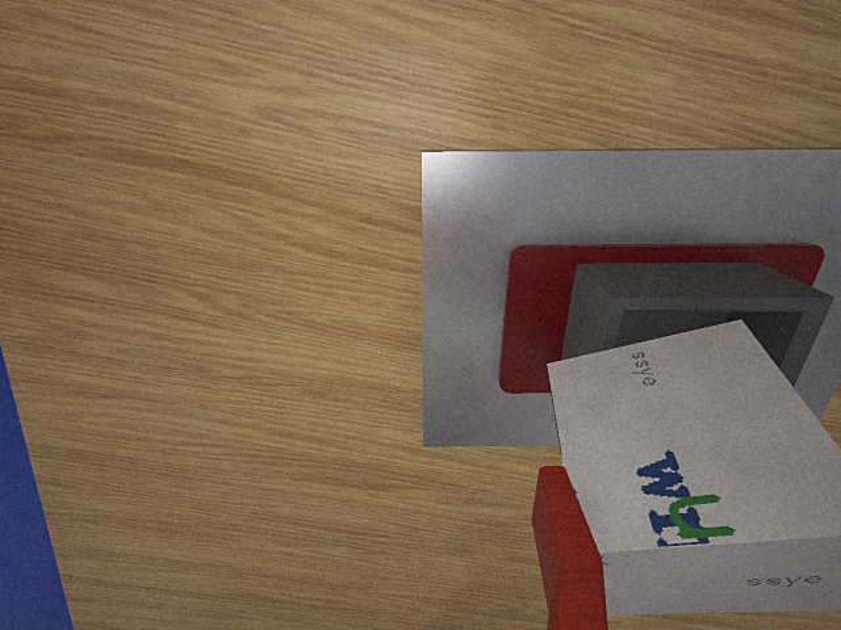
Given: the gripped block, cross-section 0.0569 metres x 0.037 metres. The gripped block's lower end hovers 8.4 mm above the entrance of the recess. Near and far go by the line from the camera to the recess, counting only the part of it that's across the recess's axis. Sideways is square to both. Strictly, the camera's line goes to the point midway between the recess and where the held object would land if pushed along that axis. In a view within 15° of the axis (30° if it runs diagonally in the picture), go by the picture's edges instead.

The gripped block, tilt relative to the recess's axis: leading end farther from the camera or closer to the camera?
Closer

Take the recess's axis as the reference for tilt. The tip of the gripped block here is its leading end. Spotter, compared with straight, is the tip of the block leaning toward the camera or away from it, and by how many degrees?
Toward the camera, 3°

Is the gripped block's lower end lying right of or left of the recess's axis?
Left

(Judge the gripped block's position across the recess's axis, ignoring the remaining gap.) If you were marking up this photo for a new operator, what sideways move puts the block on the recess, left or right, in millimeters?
Right, 16.7 mm

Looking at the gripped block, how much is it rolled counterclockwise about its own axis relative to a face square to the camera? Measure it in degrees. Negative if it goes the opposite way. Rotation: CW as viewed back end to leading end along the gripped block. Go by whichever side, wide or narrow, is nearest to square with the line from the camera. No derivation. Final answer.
-6

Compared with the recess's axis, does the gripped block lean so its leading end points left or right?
Right

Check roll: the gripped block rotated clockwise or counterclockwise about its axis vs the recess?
Counterclockwise

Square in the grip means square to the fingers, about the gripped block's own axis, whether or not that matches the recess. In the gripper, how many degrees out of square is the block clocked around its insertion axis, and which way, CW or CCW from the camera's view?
25° CCW

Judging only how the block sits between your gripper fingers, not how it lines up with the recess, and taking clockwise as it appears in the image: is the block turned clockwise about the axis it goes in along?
No

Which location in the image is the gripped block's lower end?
(645, 381)

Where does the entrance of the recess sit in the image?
(701, 366)

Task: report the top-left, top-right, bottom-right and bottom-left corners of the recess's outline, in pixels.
(627, 315), (809, 313), (766, 412), (605, 413)

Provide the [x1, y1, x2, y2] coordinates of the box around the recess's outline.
[605, 313, 809, 413]

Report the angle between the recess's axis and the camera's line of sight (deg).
45°

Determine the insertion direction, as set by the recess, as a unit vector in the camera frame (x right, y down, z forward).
[0.00, -0.43, 0.90]

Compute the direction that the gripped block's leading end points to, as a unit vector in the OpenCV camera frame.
[0.12, -0.61, 0.78]

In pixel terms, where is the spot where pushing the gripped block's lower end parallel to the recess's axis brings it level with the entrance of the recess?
(633, 368)

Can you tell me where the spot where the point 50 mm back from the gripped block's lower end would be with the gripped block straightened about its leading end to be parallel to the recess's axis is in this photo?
(748, 505)
